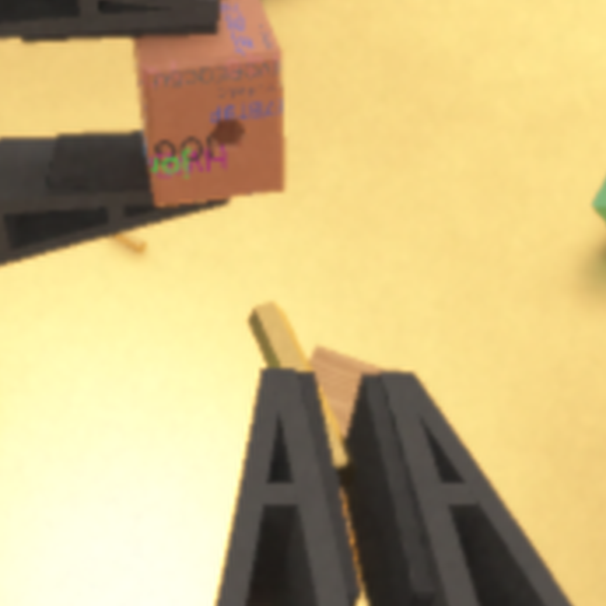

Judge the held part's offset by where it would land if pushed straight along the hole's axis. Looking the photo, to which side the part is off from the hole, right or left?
Left
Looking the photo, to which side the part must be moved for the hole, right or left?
Right
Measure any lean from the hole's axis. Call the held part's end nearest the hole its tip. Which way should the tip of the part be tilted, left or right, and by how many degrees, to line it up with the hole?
Right, 6.6 degrees
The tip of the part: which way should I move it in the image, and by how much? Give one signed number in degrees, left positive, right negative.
-6.6°
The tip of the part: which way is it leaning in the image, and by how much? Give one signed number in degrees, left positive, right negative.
6.6°
